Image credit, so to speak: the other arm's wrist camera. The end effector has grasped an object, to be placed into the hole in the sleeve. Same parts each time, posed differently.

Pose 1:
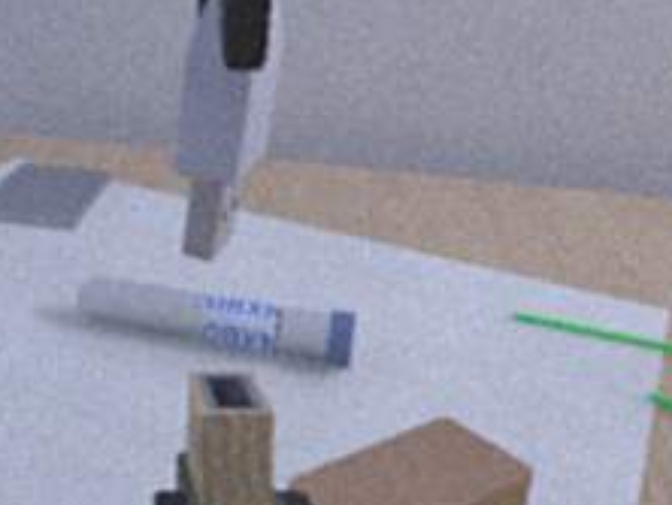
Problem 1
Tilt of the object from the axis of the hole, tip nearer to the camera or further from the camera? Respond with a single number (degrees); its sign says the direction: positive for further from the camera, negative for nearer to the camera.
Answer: 13
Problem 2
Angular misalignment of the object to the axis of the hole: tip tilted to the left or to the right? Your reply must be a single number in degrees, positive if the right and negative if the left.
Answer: -7
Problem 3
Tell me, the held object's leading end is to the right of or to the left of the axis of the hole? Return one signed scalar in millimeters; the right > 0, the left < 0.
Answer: -3.2
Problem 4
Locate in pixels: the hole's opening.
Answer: (228, 391)

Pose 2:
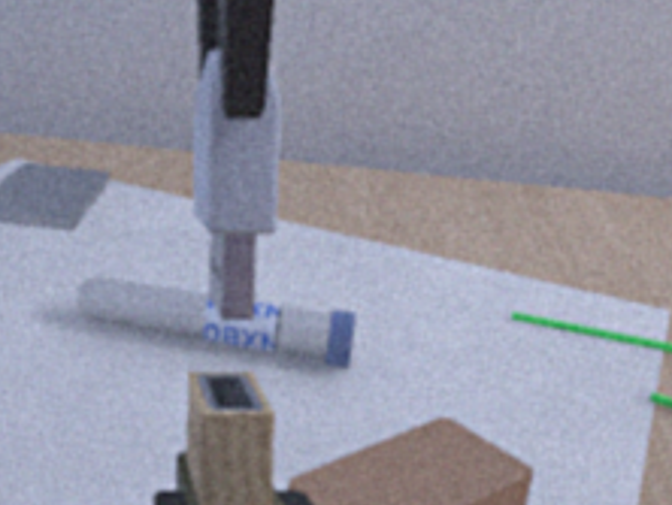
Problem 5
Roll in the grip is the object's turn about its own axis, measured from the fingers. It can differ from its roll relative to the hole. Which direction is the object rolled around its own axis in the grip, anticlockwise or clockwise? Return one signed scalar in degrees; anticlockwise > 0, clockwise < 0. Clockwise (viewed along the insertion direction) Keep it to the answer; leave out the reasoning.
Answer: 0
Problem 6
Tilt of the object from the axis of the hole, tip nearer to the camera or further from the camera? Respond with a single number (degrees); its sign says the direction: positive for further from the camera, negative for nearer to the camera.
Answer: 0
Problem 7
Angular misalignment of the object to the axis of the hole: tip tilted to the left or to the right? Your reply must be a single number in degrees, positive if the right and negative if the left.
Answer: 0
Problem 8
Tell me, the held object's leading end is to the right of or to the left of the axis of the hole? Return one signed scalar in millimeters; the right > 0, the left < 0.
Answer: 0.0
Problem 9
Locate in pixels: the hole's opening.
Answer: (228, 391)

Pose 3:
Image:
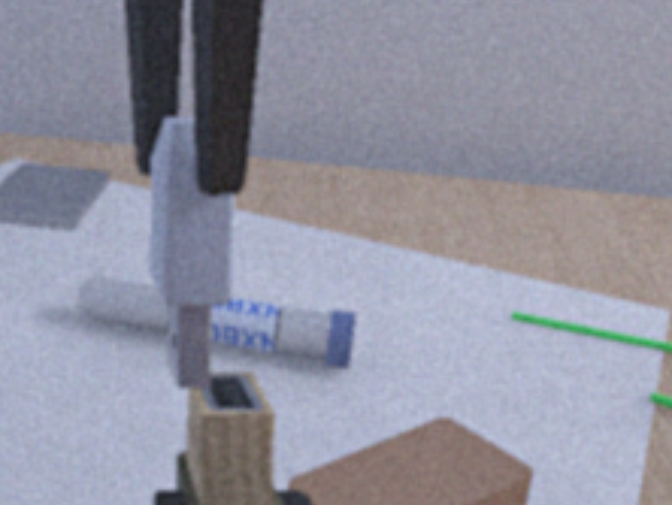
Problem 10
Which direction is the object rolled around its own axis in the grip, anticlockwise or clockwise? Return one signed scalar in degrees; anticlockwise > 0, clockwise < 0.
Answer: -15
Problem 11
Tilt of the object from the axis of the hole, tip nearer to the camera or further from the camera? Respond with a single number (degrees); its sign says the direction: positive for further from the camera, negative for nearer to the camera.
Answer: 1
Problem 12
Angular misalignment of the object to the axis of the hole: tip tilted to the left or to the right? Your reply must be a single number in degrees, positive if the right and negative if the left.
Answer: 0
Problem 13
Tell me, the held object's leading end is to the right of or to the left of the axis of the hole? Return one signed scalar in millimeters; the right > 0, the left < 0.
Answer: -5.8
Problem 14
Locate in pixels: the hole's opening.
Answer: (228, 391)

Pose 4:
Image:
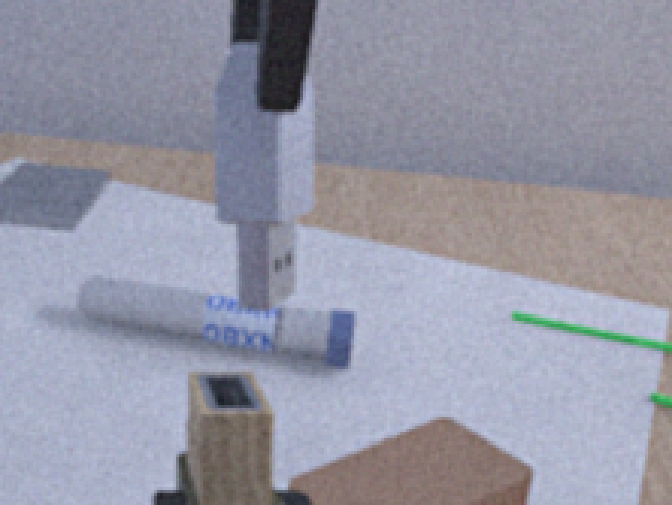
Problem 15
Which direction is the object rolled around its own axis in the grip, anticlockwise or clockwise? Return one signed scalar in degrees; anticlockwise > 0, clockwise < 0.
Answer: -29
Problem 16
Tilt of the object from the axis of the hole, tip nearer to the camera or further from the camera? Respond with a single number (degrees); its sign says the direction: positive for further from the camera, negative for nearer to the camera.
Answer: -1
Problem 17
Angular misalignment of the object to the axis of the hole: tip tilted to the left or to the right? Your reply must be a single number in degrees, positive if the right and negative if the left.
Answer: 2
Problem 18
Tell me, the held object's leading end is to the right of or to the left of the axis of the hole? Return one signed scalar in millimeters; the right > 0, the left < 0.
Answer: 5.0
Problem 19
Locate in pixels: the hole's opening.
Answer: (228, 391)

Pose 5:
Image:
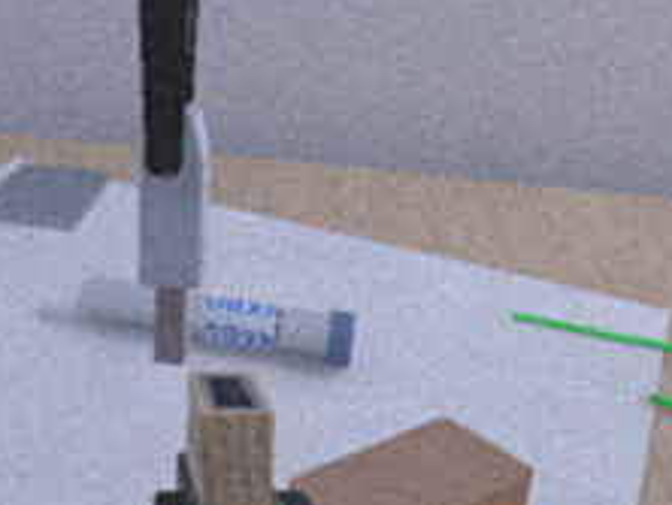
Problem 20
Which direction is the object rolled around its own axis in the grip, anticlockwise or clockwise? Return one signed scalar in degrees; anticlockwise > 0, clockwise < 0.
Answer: 0
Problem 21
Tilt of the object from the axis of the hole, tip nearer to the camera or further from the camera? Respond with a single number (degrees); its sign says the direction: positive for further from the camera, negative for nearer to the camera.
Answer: 5
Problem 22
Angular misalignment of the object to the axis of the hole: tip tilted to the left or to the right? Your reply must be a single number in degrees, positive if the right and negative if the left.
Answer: 0
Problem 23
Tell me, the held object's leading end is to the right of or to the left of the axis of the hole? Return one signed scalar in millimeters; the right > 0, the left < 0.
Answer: -8.2
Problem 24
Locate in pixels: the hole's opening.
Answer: (228, 391)

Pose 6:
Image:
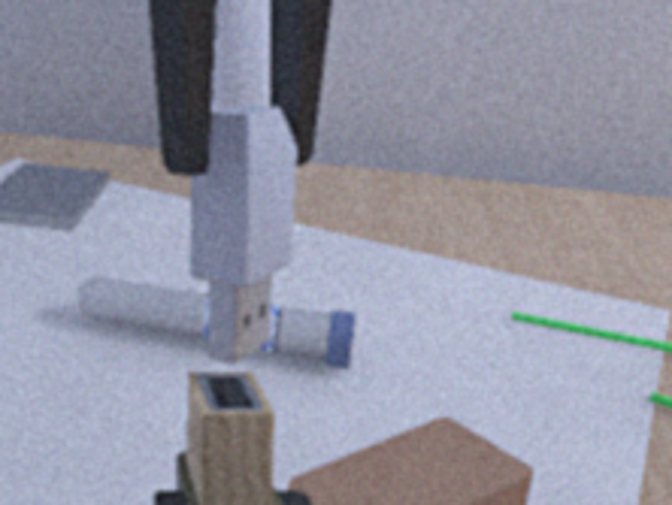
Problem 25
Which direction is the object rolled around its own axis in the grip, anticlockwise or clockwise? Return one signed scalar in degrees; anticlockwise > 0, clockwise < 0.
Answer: 17
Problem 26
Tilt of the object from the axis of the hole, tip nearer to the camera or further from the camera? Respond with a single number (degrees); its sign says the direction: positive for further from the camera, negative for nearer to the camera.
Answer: 3
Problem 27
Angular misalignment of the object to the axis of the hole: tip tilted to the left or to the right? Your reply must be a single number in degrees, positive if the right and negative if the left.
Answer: 0
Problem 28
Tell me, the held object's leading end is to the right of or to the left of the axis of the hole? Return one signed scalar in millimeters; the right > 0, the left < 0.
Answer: 1.4
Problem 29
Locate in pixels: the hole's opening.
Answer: (228, 391)
